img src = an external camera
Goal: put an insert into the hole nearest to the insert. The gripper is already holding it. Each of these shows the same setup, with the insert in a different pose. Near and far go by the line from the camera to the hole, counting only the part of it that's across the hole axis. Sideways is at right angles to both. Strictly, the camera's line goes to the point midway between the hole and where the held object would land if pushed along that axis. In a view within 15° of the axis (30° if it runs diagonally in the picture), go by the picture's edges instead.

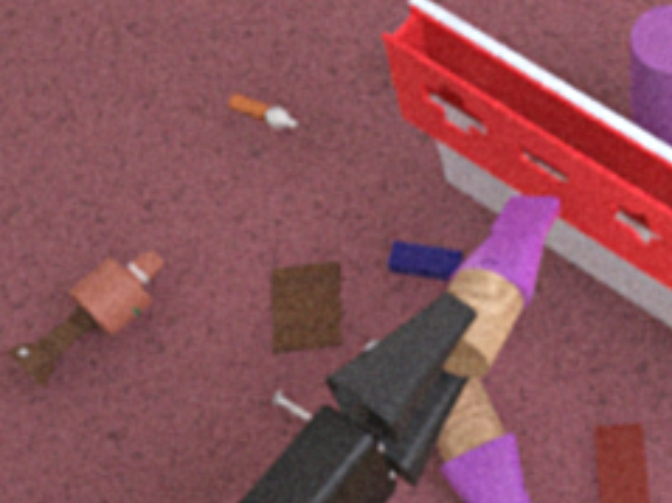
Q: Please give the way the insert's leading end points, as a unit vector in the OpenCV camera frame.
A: [0.35, -0.68, 0.65]

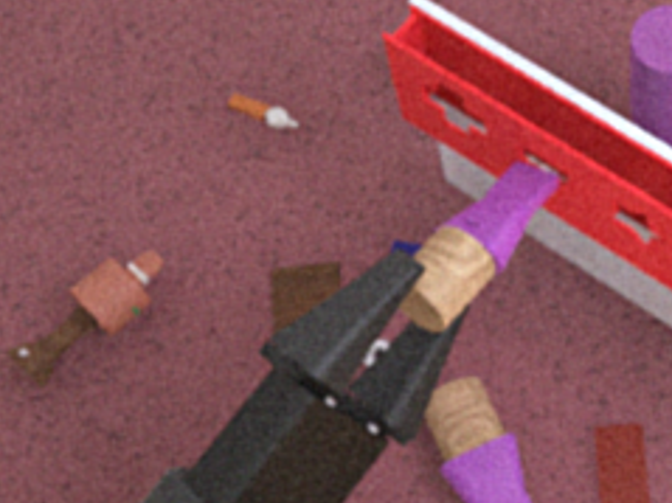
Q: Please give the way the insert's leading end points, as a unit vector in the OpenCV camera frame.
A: [0.56, -0.62, 0.55]

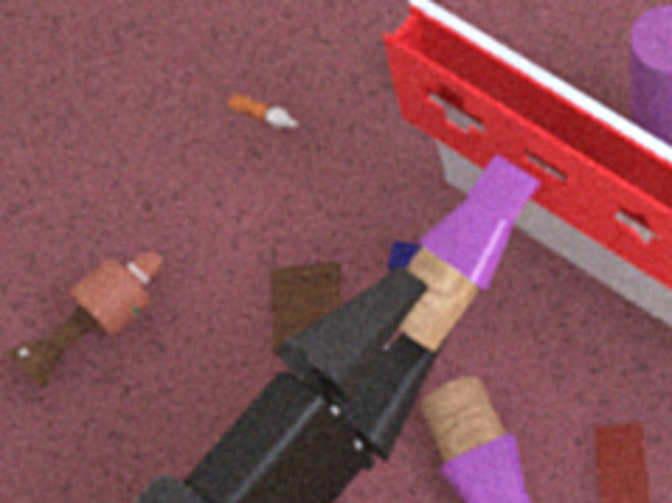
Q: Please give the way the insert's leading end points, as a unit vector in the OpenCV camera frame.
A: [0.57, -0.81, 0.16]

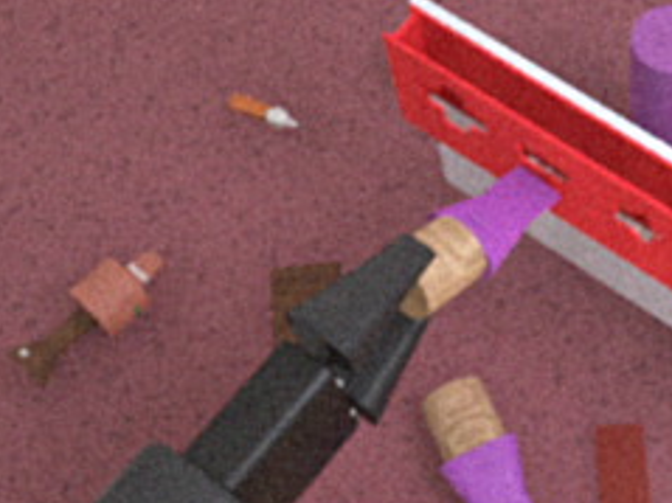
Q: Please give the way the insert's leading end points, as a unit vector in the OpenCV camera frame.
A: [0.61, -0.46, 0.64]

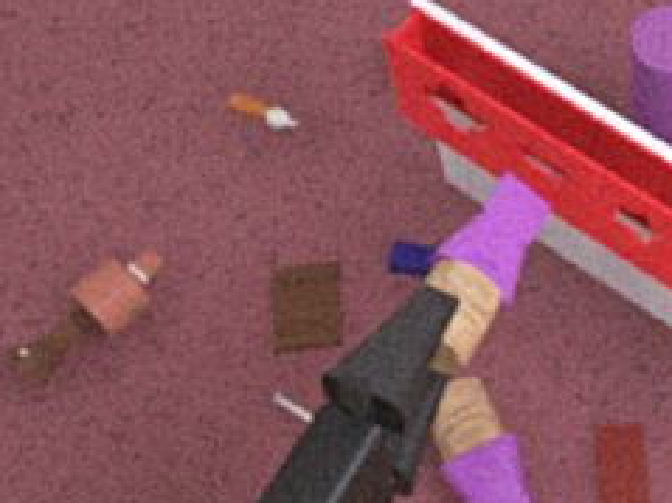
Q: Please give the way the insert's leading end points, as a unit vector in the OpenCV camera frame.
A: [0.40, -0.70, 0.60]
